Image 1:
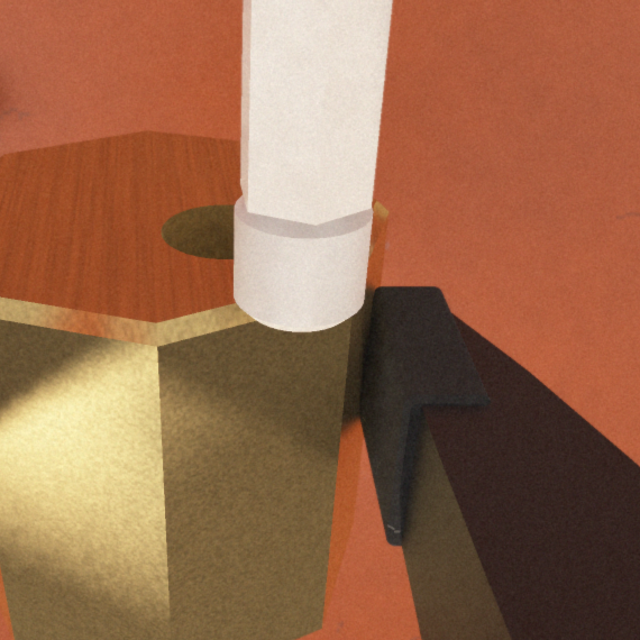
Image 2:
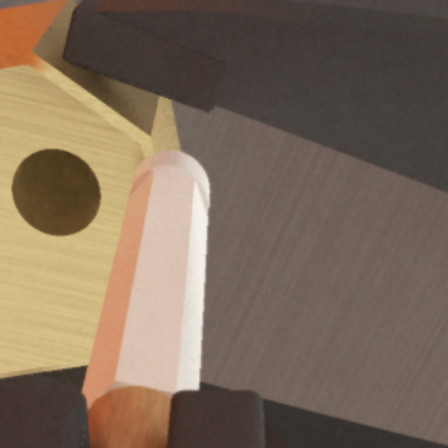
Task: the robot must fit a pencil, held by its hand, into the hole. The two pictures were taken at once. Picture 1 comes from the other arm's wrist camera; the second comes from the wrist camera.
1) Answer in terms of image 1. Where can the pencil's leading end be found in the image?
(297, 305)

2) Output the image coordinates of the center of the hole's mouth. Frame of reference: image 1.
(225, 230)

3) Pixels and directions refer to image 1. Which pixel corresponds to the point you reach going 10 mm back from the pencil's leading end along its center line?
(304, 183)

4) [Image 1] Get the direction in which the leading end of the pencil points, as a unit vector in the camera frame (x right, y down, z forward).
[0.00, 0.82, 0.58]

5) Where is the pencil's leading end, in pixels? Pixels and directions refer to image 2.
(171, 186)

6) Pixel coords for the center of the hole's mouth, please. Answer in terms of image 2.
(56, 193)

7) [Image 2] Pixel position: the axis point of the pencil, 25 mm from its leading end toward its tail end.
(161, 251)

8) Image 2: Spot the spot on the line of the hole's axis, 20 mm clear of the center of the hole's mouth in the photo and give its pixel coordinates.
(35, 244)

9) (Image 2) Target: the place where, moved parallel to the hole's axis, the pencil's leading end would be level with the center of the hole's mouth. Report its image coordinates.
(171, 186)

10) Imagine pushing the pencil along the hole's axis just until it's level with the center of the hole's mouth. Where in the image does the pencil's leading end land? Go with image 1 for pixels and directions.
(297, 307)

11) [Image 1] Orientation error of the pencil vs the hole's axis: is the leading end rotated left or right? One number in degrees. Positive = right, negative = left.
0

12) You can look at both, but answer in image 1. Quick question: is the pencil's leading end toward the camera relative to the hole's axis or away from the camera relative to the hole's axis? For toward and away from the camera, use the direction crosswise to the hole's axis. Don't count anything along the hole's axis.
Toward

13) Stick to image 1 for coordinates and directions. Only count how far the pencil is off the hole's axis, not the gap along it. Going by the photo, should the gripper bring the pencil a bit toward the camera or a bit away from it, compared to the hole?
A bit away from the camera, 14 mm.

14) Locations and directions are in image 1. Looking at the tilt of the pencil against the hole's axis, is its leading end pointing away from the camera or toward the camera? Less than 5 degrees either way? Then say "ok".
ok

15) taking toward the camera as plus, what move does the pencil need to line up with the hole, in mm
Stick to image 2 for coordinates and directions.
-6 mm
